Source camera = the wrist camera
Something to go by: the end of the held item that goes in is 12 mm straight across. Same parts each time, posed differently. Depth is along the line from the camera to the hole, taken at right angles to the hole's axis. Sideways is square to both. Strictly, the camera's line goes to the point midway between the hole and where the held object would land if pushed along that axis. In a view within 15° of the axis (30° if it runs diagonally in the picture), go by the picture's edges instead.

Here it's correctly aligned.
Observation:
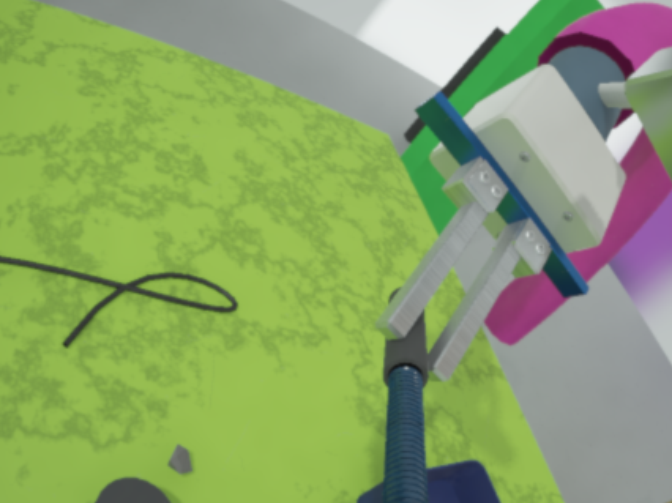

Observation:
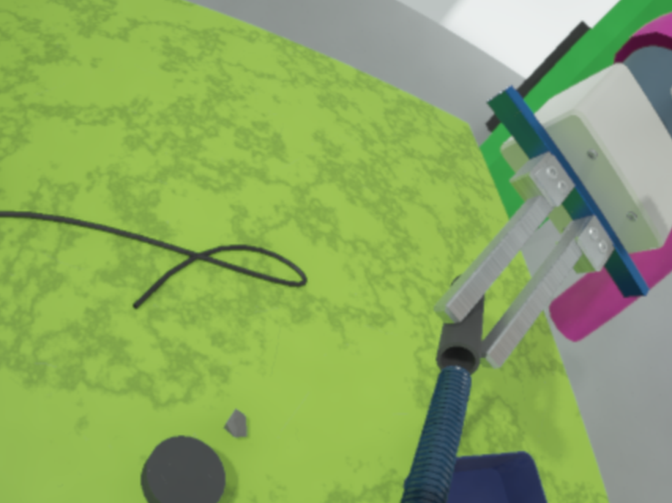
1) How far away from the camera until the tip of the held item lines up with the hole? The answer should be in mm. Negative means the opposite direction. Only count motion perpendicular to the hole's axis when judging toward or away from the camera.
0.0
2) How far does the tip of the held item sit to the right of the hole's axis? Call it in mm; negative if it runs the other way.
0.0
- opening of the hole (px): (457, 360)

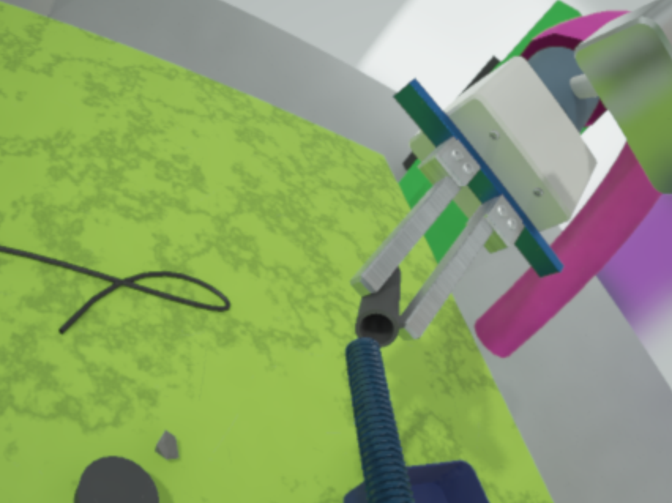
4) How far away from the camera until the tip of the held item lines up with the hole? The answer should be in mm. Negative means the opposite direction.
1.7
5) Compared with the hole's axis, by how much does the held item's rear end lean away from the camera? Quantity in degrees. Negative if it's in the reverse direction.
14.7
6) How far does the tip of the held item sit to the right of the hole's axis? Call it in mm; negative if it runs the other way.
-3.8
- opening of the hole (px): (376, 329)

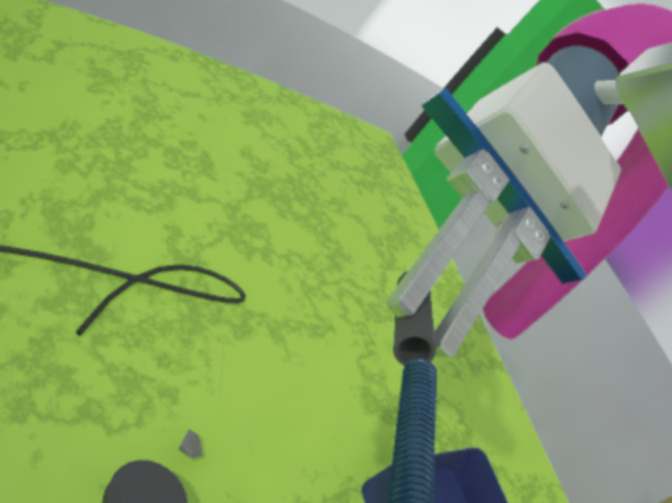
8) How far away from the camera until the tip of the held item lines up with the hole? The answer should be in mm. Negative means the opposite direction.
2.7
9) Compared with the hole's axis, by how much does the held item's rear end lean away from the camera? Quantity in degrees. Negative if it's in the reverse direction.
3.2
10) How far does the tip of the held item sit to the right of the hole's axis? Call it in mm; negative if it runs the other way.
1.7
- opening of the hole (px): (414, 350)

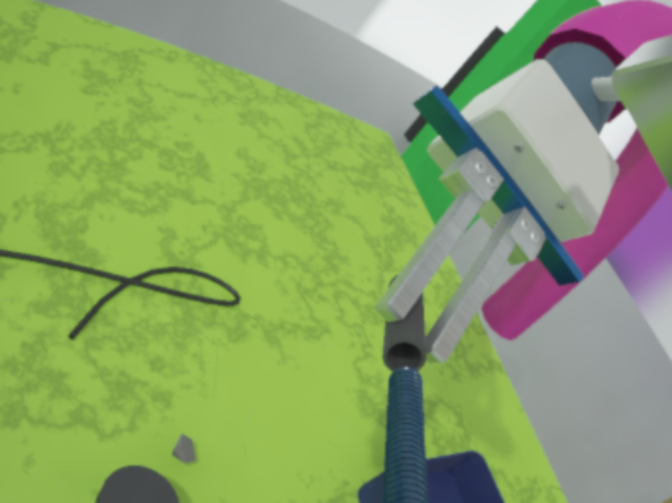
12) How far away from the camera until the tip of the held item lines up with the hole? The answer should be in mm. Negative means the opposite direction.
-2.2
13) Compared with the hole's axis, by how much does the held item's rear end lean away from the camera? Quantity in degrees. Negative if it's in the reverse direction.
0.0
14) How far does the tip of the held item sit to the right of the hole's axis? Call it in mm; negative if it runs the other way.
0.4
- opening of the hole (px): (404, 357)

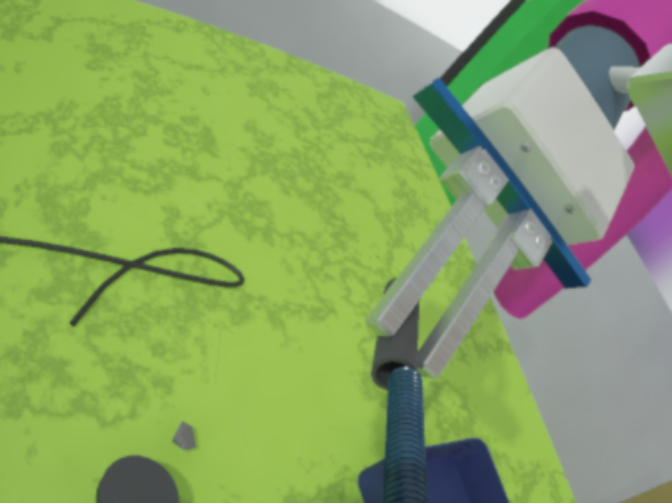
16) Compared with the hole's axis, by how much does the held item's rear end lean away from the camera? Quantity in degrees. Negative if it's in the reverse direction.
-4.7
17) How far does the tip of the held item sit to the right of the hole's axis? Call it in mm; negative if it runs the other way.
4.1
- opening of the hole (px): (393, 375)

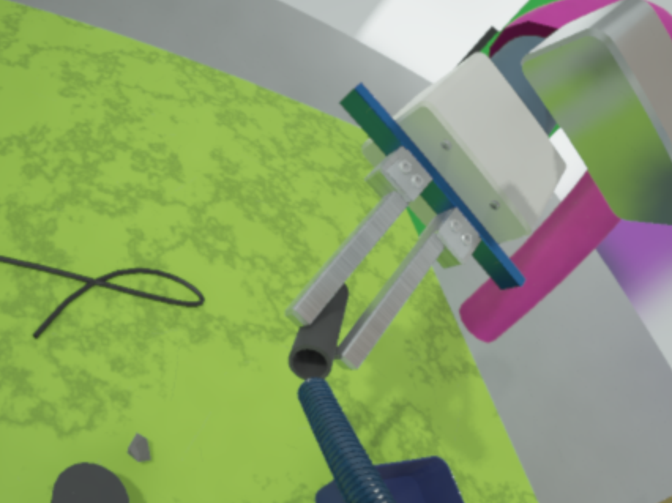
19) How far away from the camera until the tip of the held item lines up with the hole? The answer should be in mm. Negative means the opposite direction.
-2.9
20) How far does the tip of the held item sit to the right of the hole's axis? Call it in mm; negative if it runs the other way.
3.6
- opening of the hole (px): (309, 363)

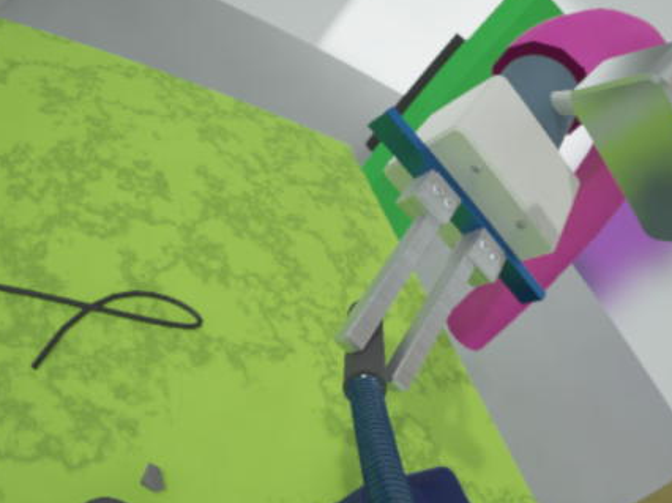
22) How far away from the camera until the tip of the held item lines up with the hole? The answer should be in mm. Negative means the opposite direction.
3.0
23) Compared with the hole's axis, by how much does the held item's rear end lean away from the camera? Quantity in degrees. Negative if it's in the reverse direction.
-1.7
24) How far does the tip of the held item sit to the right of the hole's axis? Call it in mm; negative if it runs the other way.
-0.1
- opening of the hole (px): (364, 388)
